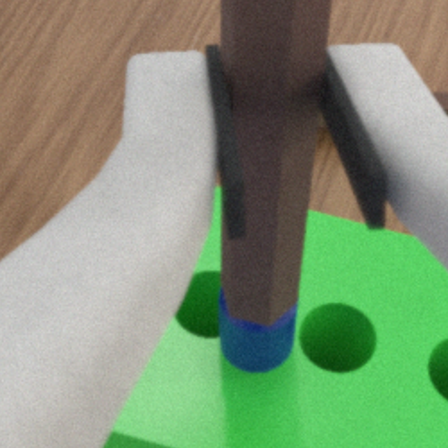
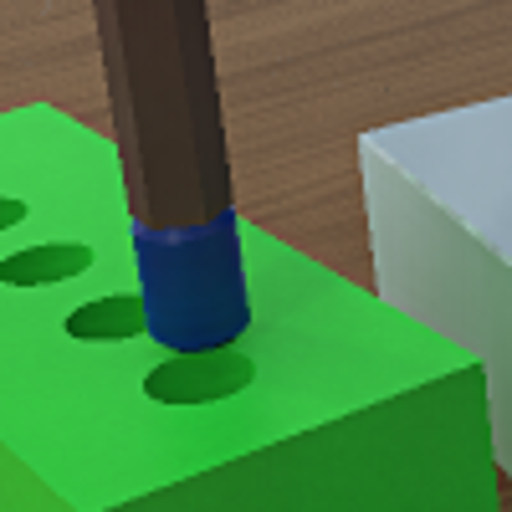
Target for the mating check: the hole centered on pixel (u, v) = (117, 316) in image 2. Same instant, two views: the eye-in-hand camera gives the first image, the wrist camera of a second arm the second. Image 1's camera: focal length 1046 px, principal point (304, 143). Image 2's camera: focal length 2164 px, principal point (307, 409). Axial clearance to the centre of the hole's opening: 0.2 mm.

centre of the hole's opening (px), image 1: (337, 337)
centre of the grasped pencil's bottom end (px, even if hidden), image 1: (256, 342)
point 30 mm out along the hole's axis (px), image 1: (372, 187)
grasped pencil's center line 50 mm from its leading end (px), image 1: (272, 44)
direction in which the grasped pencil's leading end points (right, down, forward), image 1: [-0.06, 0.63, 0.78]
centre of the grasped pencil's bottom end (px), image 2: (201, 334)
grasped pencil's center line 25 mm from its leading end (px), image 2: (157, 52)
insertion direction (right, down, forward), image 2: [0.13, 0.88, 0.46]
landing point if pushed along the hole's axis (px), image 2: (201, 336)
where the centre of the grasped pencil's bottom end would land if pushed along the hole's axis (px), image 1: (256, 343)
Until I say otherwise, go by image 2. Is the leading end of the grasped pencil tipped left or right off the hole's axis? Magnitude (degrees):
left, 1 degree
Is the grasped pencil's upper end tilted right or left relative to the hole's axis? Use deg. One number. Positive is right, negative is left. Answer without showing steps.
1
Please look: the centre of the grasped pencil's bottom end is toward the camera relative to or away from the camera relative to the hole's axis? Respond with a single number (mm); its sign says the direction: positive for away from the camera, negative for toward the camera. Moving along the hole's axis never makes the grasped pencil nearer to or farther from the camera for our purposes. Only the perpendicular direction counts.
-7
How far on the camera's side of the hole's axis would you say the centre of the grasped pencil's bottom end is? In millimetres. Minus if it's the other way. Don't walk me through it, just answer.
7
